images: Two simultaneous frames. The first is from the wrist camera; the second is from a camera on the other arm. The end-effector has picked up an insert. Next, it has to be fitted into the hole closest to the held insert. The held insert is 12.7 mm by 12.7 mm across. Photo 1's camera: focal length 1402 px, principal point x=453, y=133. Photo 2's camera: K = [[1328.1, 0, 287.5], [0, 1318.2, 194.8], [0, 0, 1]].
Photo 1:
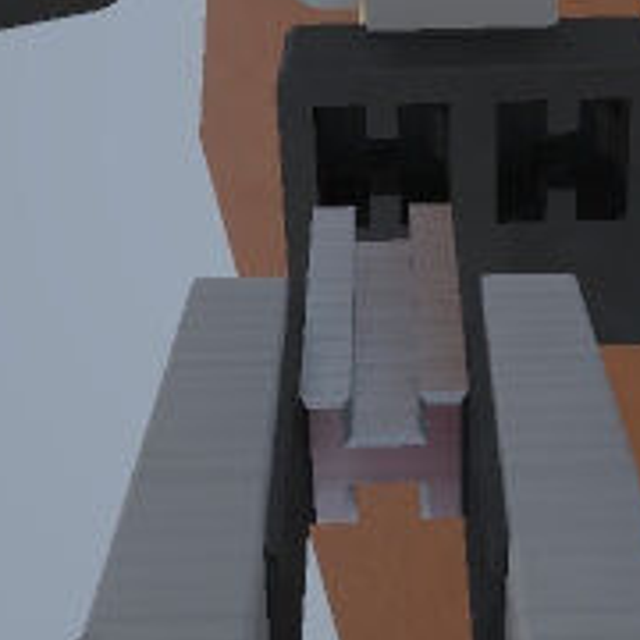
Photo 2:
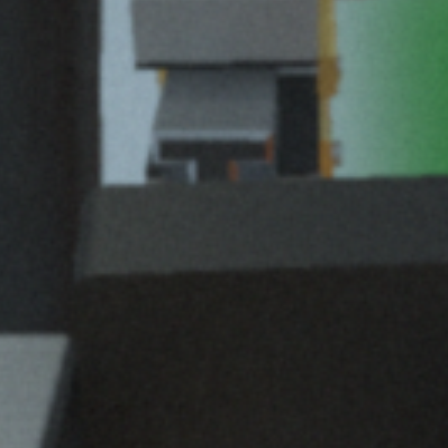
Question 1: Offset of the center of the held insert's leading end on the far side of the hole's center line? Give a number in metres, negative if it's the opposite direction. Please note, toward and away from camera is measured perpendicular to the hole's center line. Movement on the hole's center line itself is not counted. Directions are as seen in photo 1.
0.001

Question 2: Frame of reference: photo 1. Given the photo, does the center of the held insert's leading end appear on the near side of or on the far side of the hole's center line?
Far side

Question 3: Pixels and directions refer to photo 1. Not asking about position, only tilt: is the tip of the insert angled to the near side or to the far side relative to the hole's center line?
Near side
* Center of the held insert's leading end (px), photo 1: x=384, y=259
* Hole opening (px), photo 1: x=383, y=167
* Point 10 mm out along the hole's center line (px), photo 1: x=383, y=207
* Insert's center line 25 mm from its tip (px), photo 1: x=386, y=431
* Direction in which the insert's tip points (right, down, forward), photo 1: [-0.05, -0.46, 0.88]
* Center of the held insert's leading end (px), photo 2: x=213, y=187
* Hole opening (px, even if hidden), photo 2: x=211, y=285
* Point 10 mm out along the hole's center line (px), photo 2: x=209, y=233
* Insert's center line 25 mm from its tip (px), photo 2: x=225, y=95
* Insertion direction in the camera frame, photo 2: [0.07, 0.46, -0.89]
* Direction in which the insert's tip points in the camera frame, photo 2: [-0.01, 0.46, -0.89]
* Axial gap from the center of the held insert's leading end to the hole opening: 0.020 m
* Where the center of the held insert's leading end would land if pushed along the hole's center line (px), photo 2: x=217, y=284
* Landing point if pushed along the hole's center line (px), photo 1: x=383, y=172

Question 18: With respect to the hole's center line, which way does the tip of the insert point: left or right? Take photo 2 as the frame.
Left
